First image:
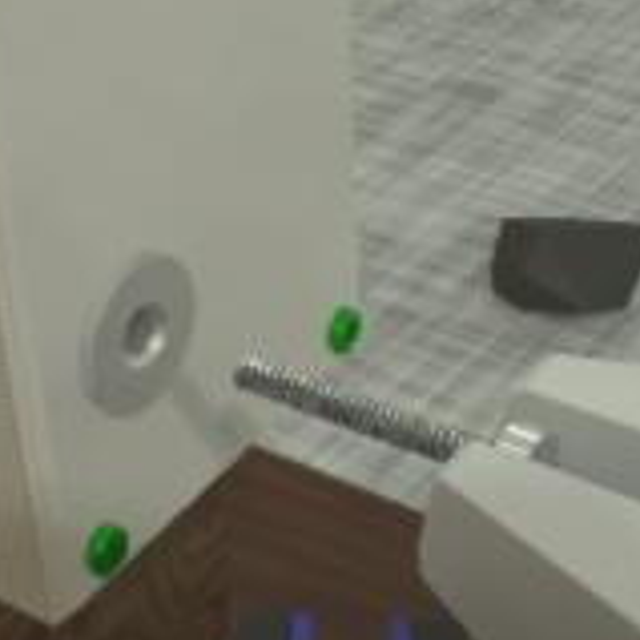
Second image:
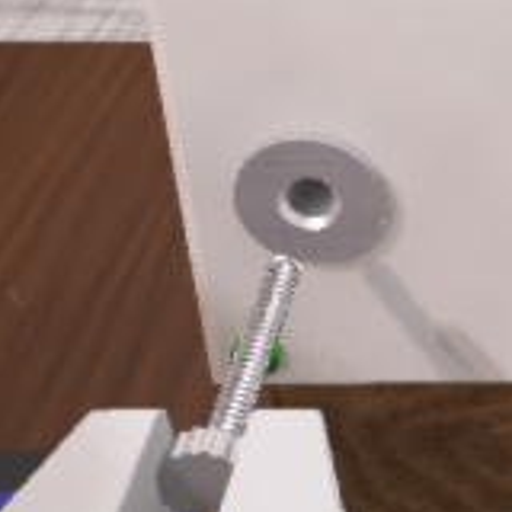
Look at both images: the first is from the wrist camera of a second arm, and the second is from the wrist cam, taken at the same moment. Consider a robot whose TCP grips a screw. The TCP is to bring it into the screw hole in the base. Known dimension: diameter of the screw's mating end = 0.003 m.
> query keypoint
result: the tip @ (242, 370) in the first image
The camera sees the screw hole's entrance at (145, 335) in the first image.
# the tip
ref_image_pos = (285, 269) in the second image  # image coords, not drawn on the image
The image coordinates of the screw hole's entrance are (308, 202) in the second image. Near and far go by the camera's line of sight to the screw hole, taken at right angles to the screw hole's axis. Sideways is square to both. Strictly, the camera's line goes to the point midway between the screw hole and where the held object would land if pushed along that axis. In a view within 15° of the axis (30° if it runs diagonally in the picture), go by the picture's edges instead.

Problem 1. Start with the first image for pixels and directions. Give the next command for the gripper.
It's lined up and straight, so guide it straight in.
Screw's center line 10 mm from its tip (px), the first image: (348, 409)
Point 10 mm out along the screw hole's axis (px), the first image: (244, 370)
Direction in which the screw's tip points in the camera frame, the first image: [-0.80, -0.28, 0.52]
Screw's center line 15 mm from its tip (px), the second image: (241, 387)
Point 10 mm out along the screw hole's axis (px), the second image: (284, 270)
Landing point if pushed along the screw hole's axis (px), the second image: (308, 203)
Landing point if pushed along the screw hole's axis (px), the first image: (145, 335)
